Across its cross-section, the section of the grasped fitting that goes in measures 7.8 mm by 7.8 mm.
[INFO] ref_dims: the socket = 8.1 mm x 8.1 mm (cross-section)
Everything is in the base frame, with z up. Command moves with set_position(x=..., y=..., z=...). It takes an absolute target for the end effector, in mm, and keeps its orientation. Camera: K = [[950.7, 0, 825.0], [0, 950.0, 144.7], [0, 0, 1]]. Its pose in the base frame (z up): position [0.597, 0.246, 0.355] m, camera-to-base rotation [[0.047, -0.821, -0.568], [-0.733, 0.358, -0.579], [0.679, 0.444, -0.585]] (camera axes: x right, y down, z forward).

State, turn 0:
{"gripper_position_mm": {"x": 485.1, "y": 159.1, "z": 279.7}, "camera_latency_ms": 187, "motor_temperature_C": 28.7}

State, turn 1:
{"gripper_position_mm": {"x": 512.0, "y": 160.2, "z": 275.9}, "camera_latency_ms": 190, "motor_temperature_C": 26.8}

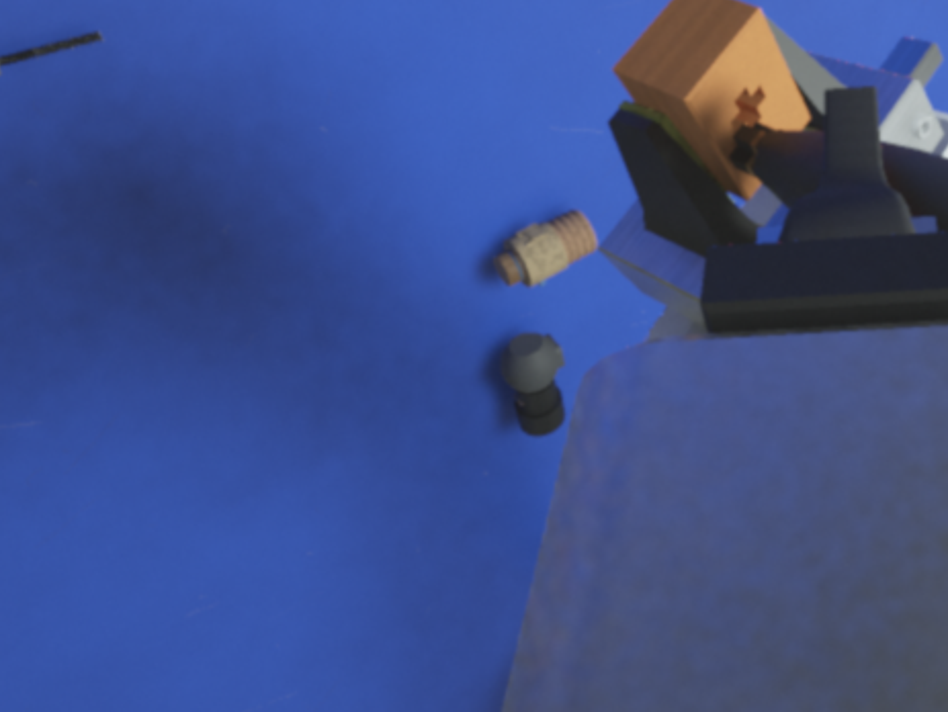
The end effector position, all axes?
{"x": 512.0, "y": 160.2, "z": 275.9}
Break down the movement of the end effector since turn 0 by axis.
{"x": 26.9, "y": 1.1, "z": -3.8}
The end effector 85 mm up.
set_position(x=512.0, y=160.2, z=360.9)
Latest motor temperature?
26.8 C
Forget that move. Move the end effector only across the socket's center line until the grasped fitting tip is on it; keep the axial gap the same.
set_position(x=516.8, y=157.8, z=275.2)
